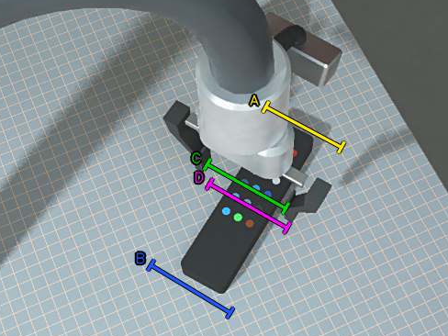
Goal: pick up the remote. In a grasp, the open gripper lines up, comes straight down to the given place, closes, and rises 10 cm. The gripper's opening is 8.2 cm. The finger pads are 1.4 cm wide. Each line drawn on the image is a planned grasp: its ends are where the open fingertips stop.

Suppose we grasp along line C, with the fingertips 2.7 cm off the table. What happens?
The fingers miss it, and close on air.
